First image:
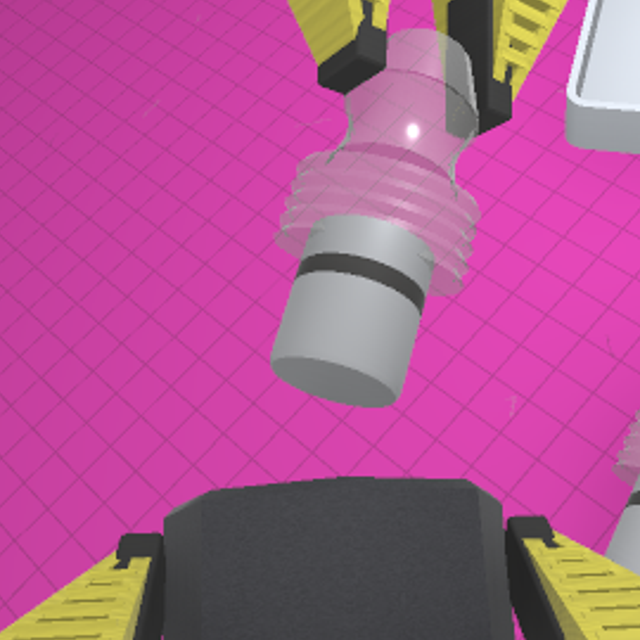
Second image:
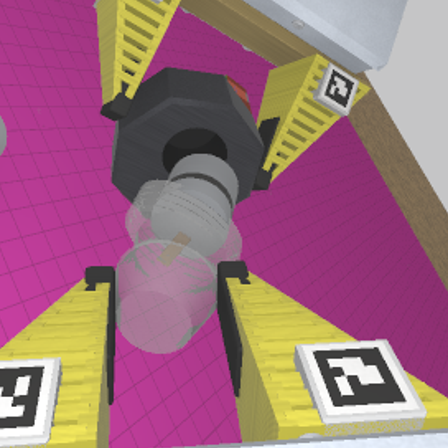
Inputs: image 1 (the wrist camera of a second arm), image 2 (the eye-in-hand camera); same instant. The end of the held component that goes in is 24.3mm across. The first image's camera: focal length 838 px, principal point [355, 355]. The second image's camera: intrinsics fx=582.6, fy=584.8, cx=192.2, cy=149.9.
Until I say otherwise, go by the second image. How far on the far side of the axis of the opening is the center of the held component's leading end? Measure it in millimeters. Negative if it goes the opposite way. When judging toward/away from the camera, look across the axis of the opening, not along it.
-1

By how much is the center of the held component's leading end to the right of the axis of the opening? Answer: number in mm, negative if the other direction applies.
2

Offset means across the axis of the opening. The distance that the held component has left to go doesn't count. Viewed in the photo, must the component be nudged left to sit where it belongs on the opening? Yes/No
Yes

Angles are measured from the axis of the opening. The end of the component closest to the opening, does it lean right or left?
It leans right.

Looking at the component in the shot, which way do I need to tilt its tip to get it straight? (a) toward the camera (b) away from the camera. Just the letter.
a

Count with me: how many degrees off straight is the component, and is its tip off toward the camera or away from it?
11 degrees, away from the camera.

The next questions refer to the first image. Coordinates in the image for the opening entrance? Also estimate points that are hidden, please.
[339, 496]

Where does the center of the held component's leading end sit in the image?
[333, 383]

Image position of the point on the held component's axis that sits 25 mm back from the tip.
[368, 261]

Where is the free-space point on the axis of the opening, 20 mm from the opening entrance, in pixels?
[334, 384]

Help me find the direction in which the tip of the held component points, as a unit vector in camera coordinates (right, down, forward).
[-0.26, 0.91, -0.33]

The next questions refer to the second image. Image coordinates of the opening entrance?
[194, 156]

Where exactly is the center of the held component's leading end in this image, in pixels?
[204, 183]

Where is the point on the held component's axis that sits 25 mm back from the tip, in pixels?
[190, 220]

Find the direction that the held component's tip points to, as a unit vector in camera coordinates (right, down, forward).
[0.18, -0.40, 0.90]

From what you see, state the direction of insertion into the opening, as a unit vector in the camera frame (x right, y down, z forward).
[-0.09, -0.54, 0.84]

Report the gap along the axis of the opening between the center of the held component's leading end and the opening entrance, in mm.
20

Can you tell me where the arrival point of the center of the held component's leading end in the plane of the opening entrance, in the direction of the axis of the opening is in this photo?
[198, 153]

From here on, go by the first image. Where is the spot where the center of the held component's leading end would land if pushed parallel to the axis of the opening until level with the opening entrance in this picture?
[338, 495]

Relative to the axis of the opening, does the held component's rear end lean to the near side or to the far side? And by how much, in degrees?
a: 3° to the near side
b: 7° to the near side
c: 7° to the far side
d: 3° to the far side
d

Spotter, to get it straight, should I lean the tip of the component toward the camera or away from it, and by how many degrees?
Away from the camera, 3°
